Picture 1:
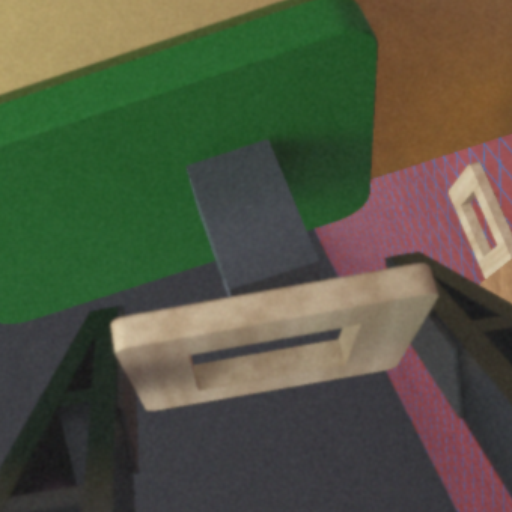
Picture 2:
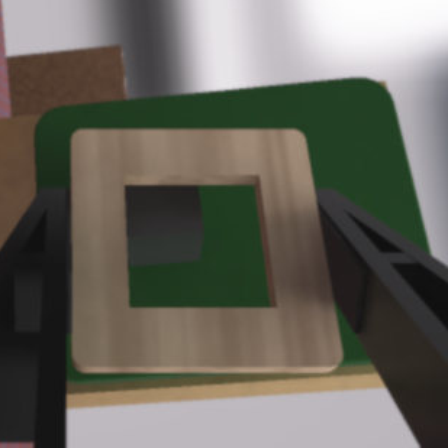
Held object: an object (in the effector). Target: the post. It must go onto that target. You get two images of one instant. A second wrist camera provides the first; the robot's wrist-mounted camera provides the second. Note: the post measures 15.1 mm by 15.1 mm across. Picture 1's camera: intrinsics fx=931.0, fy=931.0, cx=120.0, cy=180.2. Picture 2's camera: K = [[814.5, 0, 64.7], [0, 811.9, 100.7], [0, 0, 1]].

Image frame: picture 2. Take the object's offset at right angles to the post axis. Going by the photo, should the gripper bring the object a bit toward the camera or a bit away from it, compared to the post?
A bit away from the camera, 13 mm.
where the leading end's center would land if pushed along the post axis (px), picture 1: (243, 269)
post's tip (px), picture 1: (276, 294)
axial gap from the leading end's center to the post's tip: 11 mm
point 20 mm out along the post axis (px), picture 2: (157, 159)
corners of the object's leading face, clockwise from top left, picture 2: (71, 140), (298, 140), (337, 373), (72, 373)
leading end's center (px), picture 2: (193, 247)
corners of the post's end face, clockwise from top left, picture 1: (229, 289), (319, 260), (320, 298), (238, 324)
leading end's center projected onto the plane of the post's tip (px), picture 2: (192, 262)
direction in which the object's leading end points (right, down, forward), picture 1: [-0.14, -0.89, 0.43]
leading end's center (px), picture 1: (266, 332)
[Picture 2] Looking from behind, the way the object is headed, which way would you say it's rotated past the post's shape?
Clockwise.
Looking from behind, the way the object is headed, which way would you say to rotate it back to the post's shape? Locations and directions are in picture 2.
Counterclockwise.
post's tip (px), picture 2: (159, 195)
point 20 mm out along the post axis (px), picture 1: (319, 405)
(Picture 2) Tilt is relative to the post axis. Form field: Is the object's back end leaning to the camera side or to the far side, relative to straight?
The back end leans 7.5° to the far side.
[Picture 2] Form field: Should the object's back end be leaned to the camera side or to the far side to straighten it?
The back end should be leaned 7.5° to the camera side.
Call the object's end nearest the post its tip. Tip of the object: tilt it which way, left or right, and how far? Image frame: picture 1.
7.6° to the left
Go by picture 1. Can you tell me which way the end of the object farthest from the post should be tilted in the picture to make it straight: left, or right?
Right
